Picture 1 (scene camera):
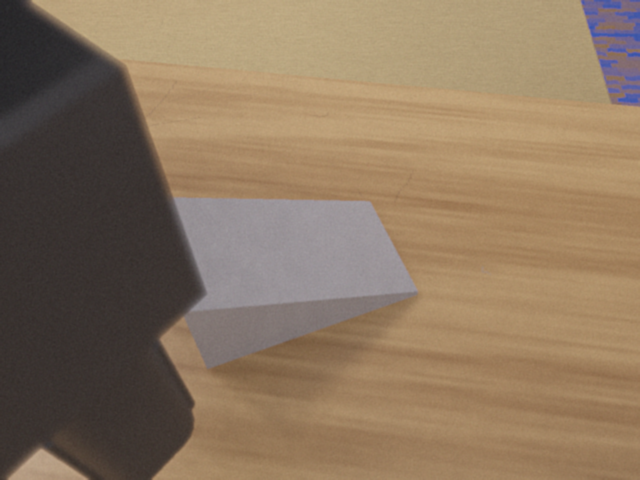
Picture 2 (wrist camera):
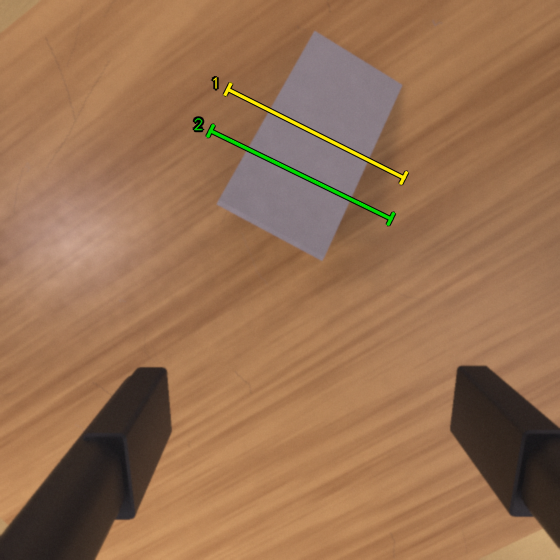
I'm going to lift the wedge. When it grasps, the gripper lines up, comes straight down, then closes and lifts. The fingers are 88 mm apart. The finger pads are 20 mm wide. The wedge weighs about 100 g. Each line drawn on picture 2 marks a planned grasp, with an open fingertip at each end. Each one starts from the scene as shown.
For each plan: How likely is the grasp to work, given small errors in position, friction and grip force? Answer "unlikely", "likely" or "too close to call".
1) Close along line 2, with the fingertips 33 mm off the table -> likely
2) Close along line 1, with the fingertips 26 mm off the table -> likely
